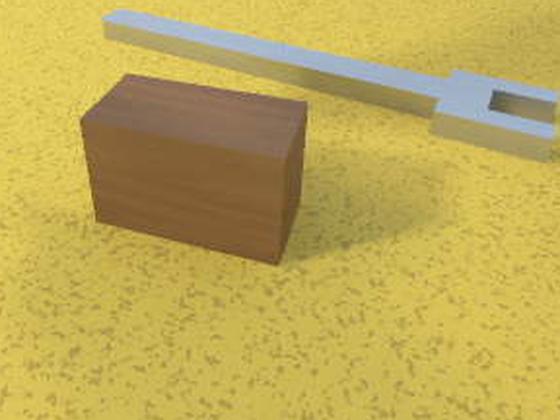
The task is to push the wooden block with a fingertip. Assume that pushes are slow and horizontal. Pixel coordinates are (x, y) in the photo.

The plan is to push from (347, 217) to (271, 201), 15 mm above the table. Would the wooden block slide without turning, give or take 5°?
Yes

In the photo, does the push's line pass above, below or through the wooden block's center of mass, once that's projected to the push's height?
Through it

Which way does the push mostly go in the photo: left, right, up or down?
left
